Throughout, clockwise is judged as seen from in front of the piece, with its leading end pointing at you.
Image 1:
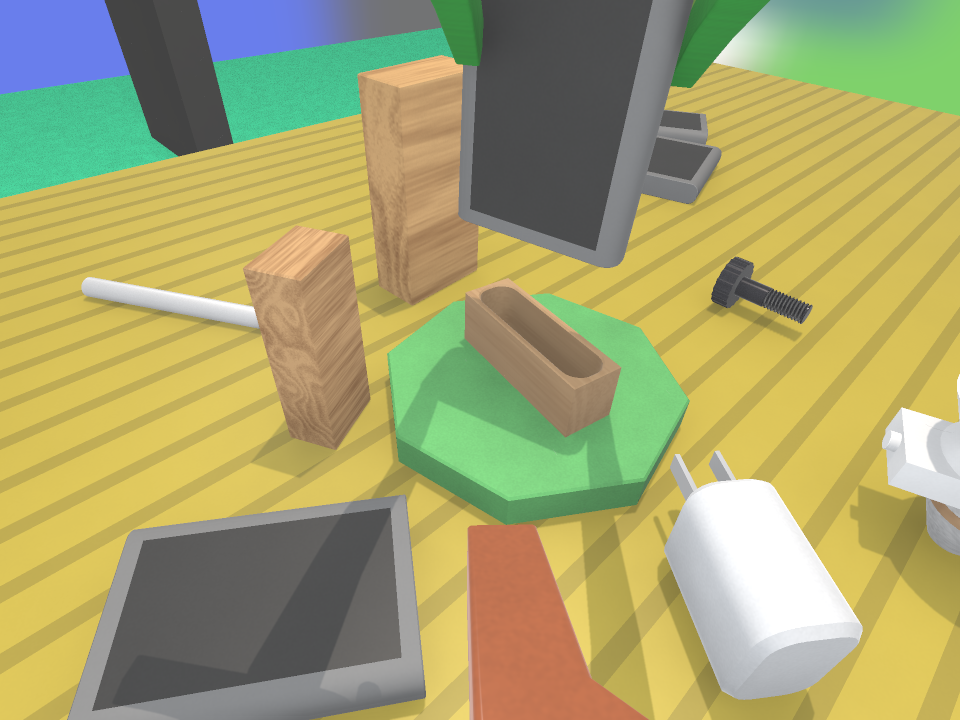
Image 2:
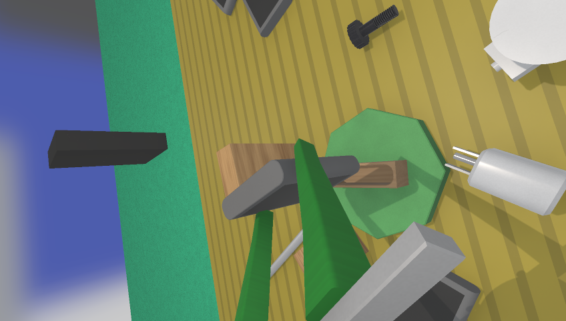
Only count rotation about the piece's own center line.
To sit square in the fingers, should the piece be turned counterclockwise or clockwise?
clockwise
